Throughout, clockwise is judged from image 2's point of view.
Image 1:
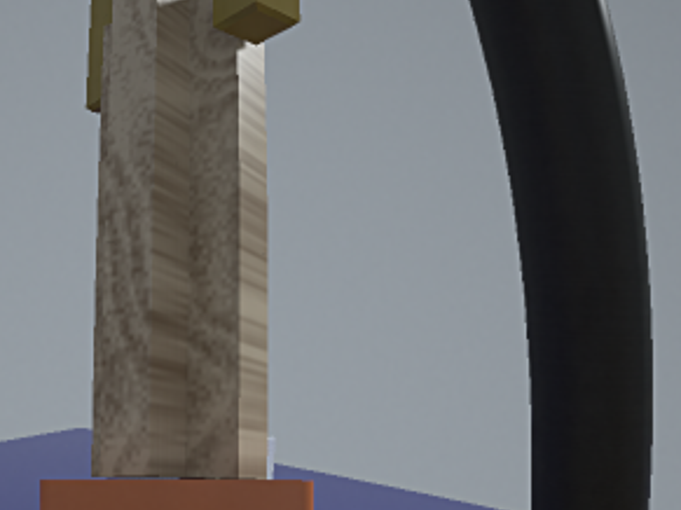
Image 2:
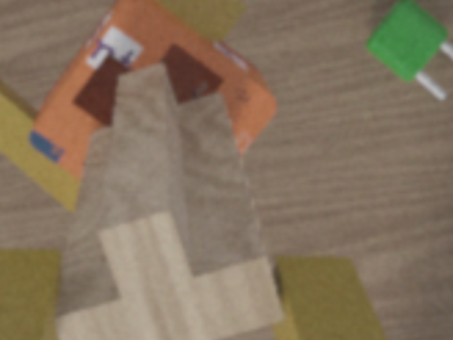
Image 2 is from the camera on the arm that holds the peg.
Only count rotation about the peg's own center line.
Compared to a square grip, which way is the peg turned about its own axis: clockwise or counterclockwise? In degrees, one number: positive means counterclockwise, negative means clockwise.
19
